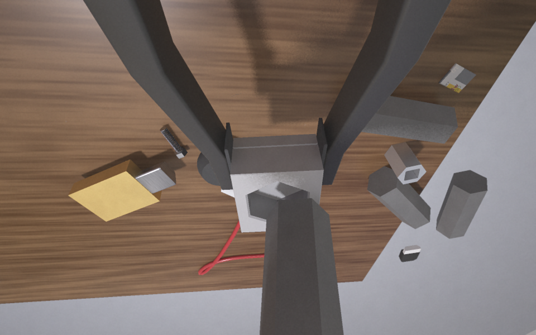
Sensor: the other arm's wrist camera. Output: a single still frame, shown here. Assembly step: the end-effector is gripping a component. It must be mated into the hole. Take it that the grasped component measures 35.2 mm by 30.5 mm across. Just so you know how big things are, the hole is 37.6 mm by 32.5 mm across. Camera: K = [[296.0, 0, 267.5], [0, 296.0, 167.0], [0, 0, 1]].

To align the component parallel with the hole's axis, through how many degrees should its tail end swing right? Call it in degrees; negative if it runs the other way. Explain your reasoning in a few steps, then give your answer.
Leading end at (297, 216)
50 mm back along its center line: (300, 308)
If it were straight, that would be at (308, 308)
The difference has a component of 8.0 px left
At about 2.26 px/mm, that's 8.0 / 2.26 = 3.5 mm
Its tail end leans asin(3.5 / 50) = 4° that way, so its leading end points right
Answer: 4

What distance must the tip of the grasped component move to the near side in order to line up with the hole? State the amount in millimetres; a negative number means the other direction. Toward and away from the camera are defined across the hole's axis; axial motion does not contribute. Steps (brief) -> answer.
Leading end at (297, 216), hole at (277, 205)
Gap along the axis ≈ 3.5 mm
Pushed straight in, it lands at (296, 211)
Its miss has a component of 7.6 px to the far side
Scale that way ≈ 1.08 px/mm
Offset = 7.6 / 1.08 = 7.0 mm
Answer: 7.0

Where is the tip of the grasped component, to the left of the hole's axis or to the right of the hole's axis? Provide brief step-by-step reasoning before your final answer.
Leading end at (297, 216), hole at (277, 205)
Gap along the axis ≈ 3.5 mm
Pushed straight in, it lands at (296, 211)
Its miss has a component of 18.2 px right
Scale that way ≈ 1.77 px/mm
Offset = 18.2 / 1.77 = 10.3 mm
Answer: right

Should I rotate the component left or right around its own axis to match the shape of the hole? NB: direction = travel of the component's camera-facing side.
left
